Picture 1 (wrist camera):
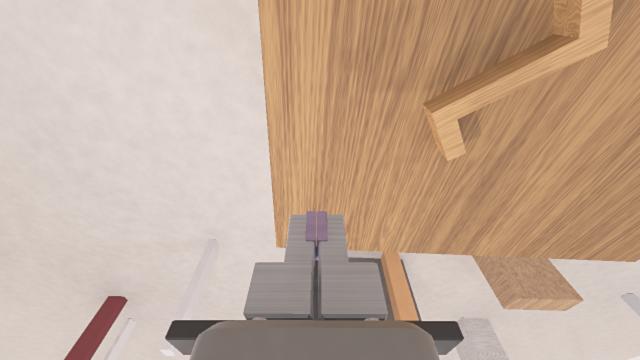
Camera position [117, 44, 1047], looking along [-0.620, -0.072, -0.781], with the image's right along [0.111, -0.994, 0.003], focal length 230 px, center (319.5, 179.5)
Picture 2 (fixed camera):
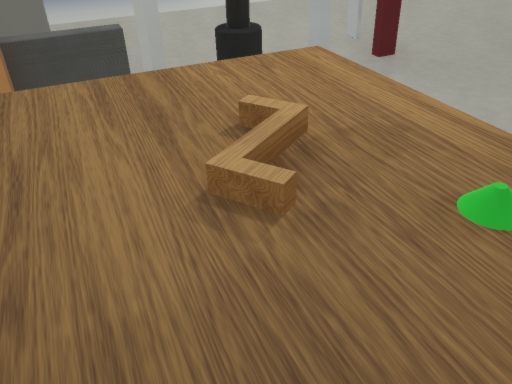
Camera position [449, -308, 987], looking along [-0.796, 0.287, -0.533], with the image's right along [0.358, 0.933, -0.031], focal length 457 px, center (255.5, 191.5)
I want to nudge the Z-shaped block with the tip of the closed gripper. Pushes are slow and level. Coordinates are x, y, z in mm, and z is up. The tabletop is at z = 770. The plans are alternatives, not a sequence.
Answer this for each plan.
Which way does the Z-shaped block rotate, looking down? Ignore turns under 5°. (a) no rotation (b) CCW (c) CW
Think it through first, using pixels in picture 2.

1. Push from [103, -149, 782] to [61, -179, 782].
Center of mass: [263, 144]
Path: [288, 159] to [243, 147]
Looking along the push, its line passes 9 mm left of the center of mass.
Pushing on the left turns it clockwise.
Answer: c

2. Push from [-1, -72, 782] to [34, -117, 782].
Center of mass: [263, 144]
Path: [311, 108] to [289, 126]
The line of the push goes through the center of mass.
That leaves almost no lever to turn it.
Answer: a

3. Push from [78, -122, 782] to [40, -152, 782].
Center of mass: [263, 144]
Path: [302, 144] to [260, 134]
Looking along the push, its line passes 25 mm right of the center of mass.
Pushing on the right turns it counterclockwise.
Answer: b
